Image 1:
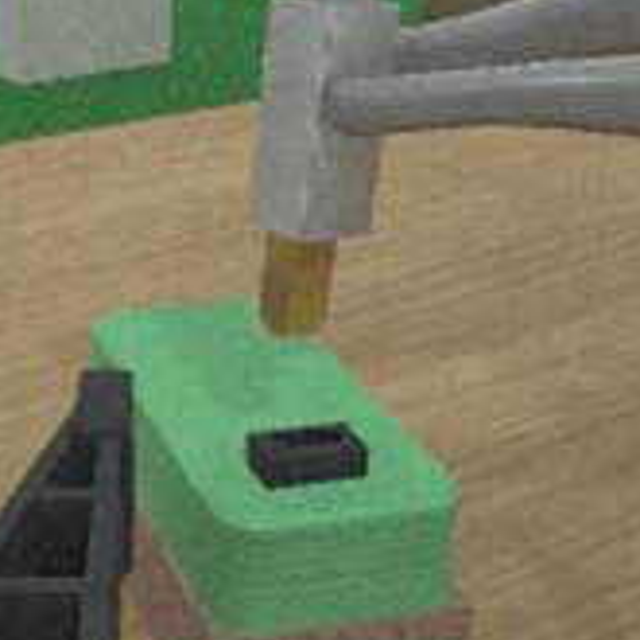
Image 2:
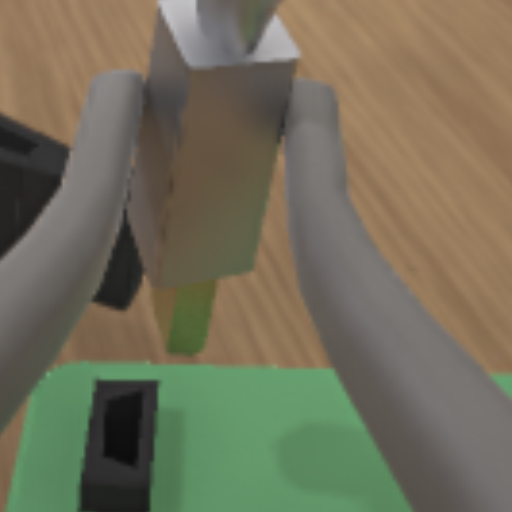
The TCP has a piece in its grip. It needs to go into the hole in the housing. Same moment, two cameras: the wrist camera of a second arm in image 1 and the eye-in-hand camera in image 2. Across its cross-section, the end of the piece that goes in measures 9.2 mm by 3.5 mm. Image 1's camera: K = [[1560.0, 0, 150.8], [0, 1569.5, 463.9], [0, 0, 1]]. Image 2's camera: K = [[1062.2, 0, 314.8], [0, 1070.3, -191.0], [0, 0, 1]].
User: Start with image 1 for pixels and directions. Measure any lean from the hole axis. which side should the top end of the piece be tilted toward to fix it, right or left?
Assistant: left
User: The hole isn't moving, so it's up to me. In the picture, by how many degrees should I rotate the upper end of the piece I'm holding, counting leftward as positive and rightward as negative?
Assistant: 3°
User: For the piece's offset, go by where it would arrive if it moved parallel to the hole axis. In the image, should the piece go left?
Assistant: No
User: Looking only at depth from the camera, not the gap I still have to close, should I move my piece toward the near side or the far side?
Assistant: Toward the near side.
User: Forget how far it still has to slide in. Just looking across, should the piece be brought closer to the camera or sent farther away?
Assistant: closer
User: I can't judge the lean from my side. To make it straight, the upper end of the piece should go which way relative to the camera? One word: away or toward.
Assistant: toward
